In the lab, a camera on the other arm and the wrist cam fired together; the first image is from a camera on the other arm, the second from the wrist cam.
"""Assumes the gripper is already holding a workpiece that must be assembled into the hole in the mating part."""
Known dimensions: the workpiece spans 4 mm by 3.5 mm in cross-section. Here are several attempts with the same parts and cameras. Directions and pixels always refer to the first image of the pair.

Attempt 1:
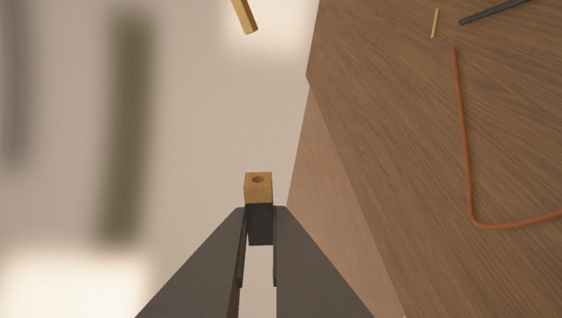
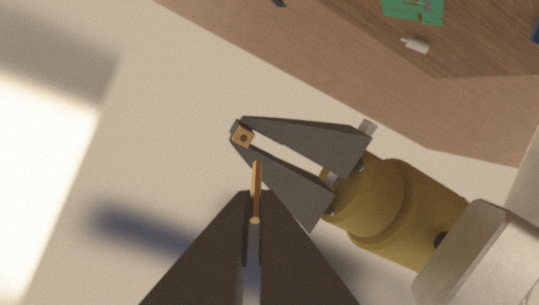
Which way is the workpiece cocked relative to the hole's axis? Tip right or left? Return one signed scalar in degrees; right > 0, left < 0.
20
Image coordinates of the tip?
[251, 32]
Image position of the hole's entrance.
[257, 179]

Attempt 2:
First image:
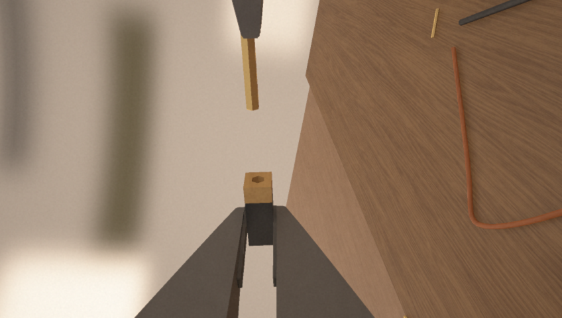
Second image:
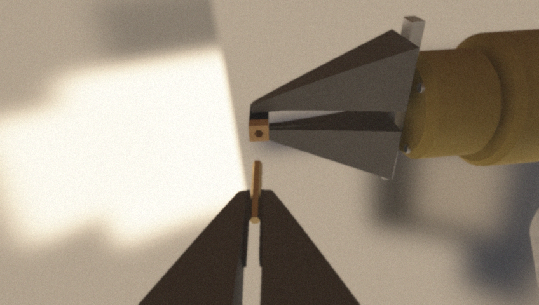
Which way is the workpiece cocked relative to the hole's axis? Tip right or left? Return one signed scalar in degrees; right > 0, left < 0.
0
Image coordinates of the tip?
[252, 108]
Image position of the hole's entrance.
[257, 179]

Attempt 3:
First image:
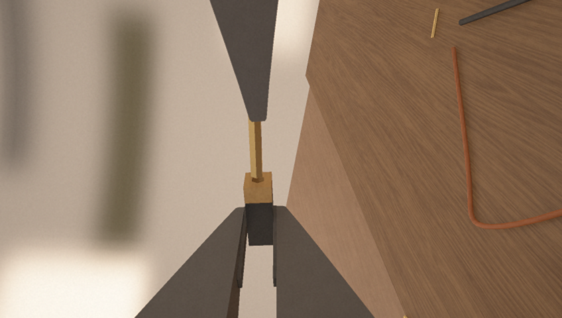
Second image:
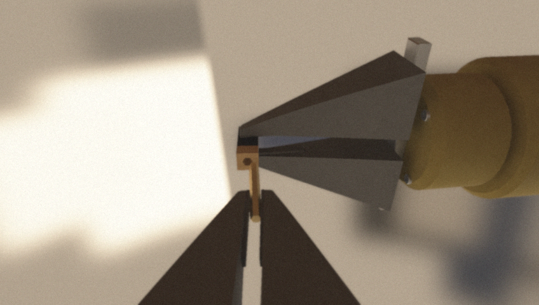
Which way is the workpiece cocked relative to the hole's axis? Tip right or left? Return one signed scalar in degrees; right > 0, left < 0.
-2
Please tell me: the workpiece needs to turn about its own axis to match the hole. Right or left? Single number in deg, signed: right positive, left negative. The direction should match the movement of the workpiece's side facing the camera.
1
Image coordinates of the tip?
[256, 175]
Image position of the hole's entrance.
[257, 179]

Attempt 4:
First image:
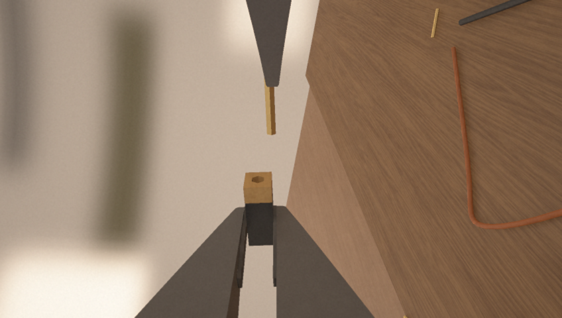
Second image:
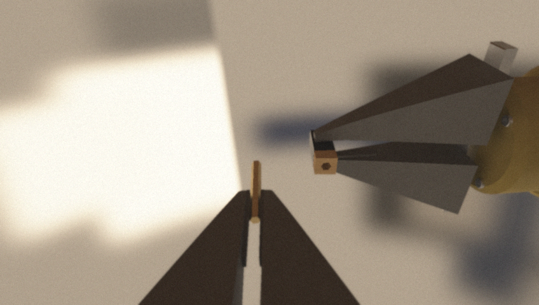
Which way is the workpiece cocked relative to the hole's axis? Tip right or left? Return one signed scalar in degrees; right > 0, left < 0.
0
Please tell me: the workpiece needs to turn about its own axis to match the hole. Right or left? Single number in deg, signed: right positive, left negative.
-1
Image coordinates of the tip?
[271, 133]
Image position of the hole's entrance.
[257, 179]

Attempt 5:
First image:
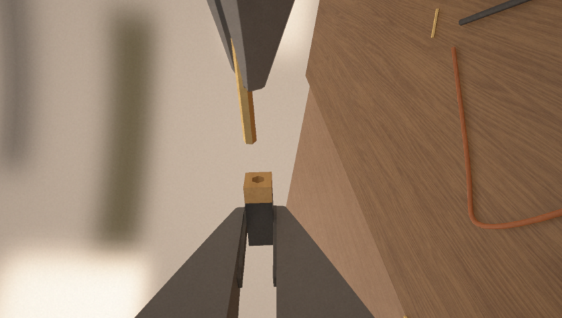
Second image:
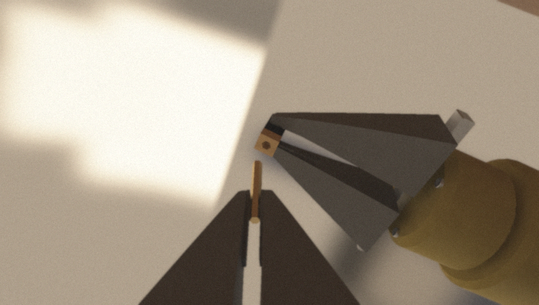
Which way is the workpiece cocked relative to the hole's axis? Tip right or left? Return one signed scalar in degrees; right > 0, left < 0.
1
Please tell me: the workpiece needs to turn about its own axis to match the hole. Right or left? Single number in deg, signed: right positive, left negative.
-24
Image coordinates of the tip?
[250, 141]
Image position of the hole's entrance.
[257, 179]
